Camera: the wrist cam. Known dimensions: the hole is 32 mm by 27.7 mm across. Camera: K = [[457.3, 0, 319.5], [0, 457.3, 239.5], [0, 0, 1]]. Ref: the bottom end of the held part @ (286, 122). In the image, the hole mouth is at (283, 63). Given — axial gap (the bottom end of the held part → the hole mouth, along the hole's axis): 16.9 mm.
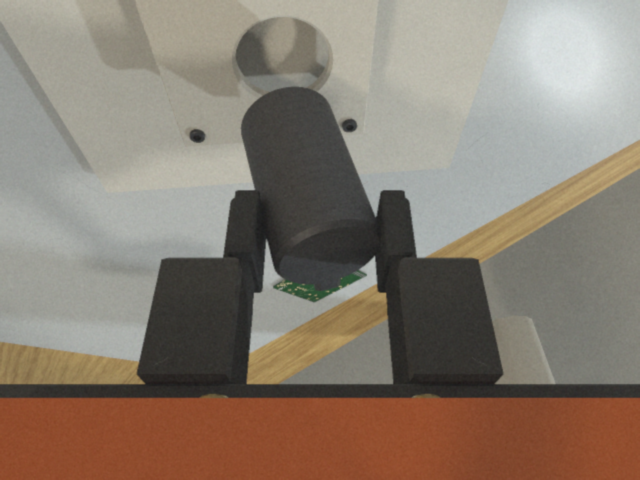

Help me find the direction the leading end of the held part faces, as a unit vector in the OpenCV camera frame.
[-0.26, -0.82, 0.52]
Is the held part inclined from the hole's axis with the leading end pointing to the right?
no
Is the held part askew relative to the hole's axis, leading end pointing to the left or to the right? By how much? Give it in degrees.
left, 10 degrees
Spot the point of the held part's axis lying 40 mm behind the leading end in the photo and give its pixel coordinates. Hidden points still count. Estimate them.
(322, 235)
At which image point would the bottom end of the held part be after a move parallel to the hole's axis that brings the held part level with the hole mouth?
(283, 84)
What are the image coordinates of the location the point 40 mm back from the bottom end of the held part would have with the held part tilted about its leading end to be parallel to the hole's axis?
(295, 238)
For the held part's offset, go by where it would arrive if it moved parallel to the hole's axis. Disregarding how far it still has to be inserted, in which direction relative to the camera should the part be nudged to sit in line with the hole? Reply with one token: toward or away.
toward
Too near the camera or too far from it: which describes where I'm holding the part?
Too far from it.
